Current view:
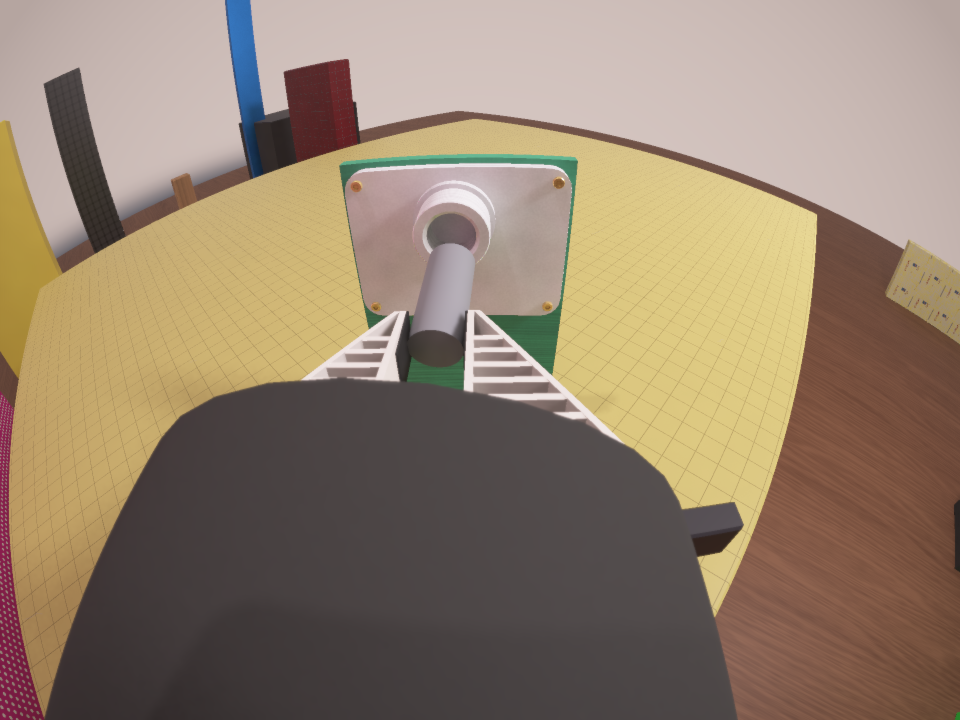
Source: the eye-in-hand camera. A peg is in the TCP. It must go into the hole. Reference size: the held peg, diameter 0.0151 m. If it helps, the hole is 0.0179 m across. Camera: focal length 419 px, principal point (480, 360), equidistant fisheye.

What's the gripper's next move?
Tilt the peg's rear end 10 deg toward the viewer, pivoting on its tip. Move the peg 1.6 mm to the left. Then guide it straight in.
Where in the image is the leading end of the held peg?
(451, 262)
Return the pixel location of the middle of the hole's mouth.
(451, 237)
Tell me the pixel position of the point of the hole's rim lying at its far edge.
(447, 259)
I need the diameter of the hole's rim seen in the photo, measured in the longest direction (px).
50
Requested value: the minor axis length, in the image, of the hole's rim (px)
44
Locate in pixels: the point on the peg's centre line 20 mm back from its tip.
(443, 304)
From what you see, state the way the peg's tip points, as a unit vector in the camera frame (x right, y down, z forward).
[0.07, -0.77, 0.63]
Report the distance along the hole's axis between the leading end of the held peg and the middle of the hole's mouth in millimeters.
16.9 mm
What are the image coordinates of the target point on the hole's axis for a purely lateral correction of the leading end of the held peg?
(447, 259)
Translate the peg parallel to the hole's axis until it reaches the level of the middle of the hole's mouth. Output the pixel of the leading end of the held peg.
(455, 240)
